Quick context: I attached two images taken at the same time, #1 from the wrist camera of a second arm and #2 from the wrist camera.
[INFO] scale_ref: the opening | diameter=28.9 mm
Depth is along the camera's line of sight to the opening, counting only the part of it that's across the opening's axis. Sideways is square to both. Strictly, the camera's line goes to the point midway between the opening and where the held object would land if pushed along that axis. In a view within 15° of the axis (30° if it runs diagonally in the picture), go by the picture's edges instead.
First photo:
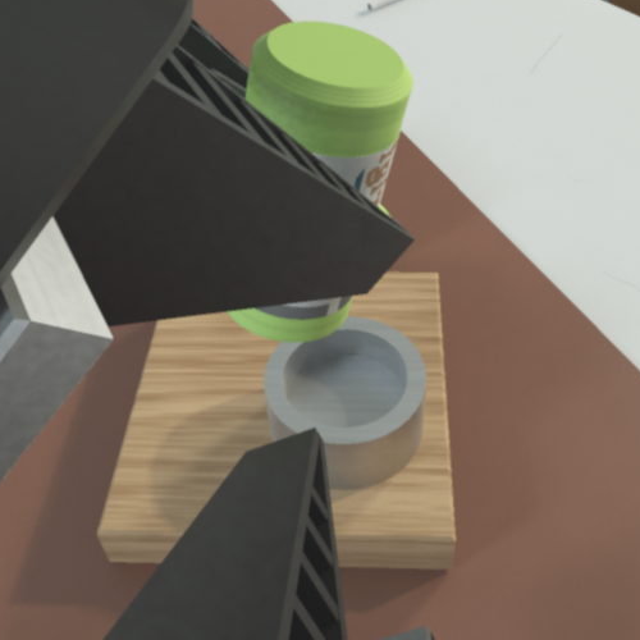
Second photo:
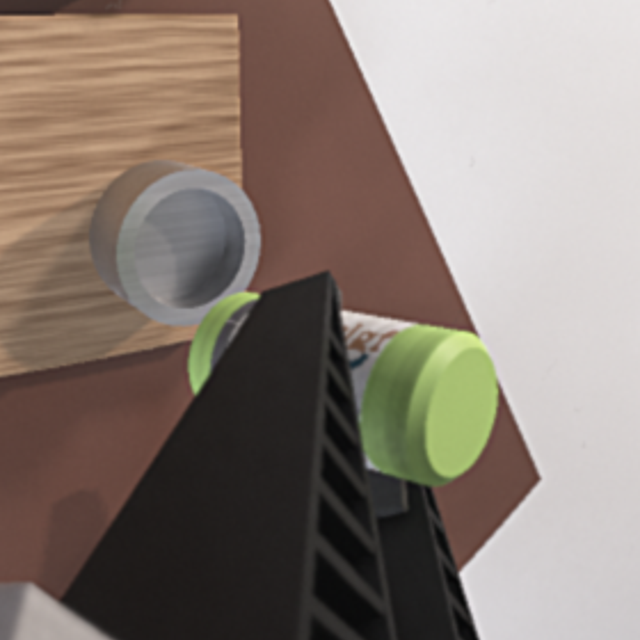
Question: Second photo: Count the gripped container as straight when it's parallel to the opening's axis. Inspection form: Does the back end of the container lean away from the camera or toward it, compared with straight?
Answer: The back end leans 9° away from the camera.
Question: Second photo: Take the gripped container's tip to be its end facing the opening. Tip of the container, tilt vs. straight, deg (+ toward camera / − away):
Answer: 9°
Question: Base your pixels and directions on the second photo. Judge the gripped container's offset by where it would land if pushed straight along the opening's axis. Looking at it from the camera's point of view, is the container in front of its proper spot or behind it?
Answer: front
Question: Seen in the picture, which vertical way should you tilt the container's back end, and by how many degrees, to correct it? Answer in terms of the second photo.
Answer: Down, 11°
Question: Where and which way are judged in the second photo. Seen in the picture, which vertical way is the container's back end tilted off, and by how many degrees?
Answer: Up, 11°
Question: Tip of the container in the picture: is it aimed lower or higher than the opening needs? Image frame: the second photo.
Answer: lower
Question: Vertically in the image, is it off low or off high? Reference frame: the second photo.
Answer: Low
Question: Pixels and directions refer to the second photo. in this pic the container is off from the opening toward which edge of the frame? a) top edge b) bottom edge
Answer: b
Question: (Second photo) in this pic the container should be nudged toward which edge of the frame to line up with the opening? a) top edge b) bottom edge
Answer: a
